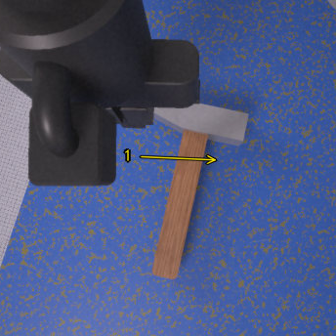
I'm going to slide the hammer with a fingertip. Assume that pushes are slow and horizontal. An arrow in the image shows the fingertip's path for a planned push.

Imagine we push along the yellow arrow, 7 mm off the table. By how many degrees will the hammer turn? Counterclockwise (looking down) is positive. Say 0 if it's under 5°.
50
